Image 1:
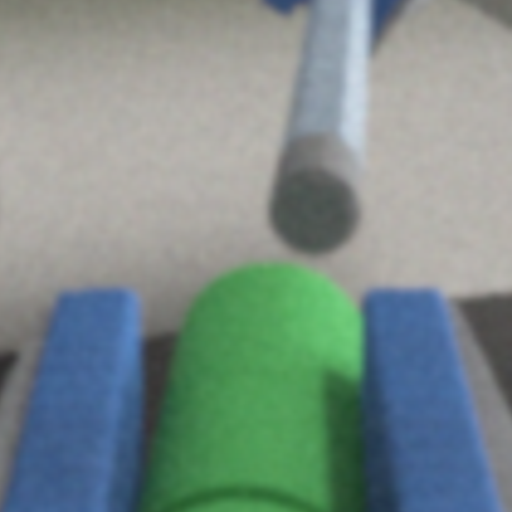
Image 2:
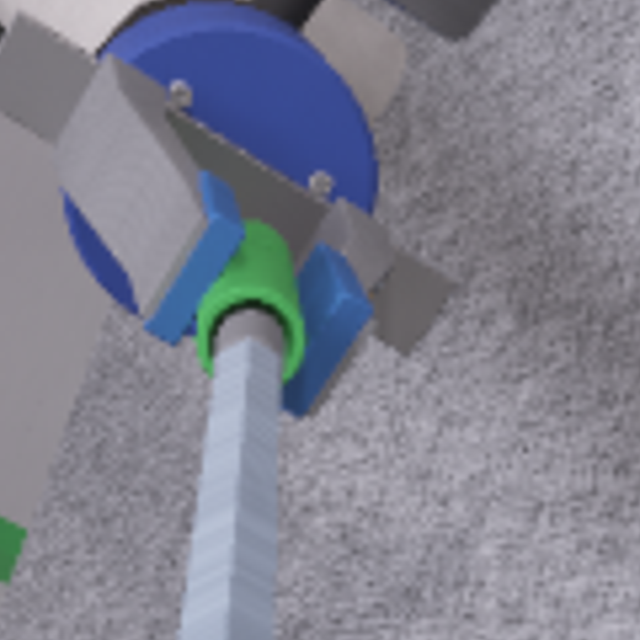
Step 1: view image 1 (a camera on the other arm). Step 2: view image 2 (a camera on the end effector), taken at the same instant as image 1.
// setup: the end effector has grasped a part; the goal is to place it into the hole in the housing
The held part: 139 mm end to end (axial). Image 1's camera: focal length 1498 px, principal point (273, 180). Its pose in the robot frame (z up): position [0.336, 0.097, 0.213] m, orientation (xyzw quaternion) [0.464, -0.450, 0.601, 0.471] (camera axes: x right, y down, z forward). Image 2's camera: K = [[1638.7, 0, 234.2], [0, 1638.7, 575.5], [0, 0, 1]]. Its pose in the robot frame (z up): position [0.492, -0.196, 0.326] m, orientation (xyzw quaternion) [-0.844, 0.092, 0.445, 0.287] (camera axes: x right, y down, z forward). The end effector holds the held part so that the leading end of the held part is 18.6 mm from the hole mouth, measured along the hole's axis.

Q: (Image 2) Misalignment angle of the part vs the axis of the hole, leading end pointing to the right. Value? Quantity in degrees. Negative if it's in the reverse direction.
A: 2
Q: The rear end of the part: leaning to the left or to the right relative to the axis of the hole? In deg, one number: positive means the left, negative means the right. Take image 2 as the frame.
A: 2
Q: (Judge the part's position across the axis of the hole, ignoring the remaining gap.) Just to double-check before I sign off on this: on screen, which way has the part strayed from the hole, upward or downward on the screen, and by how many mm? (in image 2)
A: Upward, 5.1 mm
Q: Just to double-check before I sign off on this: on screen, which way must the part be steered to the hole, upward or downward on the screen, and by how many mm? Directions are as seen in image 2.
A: Downward, 5.1 mm
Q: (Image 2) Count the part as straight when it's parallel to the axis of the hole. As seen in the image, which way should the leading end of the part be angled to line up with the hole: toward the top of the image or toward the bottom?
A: bottom
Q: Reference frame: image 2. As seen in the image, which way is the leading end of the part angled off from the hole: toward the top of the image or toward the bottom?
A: top
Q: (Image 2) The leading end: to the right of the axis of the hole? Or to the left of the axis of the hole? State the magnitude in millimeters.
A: left, 0.4 mm
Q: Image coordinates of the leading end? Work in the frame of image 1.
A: (313, 215)
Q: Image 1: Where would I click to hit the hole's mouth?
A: (272, 344)
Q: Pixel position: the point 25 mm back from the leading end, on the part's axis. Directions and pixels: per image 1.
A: (323, 137)
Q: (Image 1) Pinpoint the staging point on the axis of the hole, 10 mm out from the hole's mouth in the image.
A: (278, 292)
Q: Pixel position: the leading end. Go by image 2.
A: (250, 341)
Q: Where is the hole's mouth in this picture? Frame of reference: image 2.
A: (250, 342)
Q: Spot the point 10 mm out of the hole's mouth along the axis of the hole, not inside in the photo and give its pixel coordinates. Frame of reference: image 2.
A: (252, 360)
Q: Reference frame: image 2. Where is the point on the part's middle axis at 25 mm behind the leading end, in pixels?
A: (246, 400)
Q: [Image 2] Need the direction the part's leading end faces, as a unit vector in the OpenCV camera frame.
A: [0.03, -0.42, 0.91]
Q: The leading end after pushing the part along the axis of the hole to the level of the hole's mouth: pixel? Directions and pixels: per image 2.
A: (248, 308)
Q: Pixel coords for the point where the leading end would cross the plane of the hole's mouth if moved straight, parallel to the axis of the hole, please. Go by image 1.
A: (307, 302)
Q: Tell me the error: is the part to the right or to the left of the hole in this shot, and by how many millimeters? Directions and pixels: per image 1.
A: To the right, 2.7 millimeters
